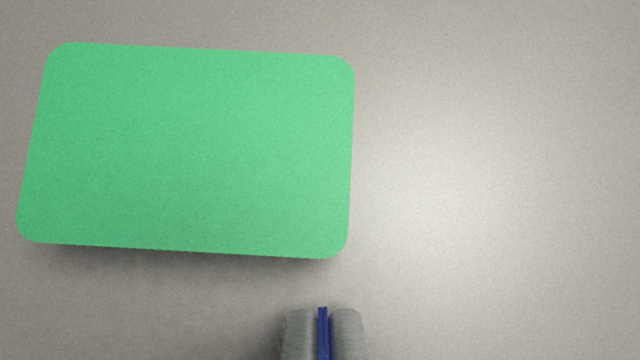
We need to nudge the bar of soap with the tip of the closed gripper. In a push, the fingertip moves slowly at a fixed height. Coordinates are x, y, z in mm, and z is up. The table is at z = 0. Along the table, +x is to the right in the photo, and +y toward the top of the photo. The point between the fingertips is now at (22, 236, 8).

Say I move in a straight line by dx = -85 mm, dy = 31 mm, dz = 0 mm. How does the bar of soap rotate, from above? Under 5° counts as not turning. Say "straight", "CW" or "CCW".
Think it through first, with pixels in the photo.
The push goes from (322, 319) to (63, 221).
In the photo, it goes mostly left.
The center of mass is at (204, 156). Projected to the push's height, it's at (208, 160).
The push's line passes below the center of mass.
Pushing left, below the center of mass, turns it clockwise.
Answer: CW

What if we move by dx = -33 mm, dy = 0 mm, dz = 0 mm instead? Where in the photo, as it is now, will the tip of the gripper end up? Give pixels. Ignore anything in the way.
(216, 319)

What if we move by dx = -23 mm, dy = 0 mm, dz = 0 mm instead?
(250, 319)
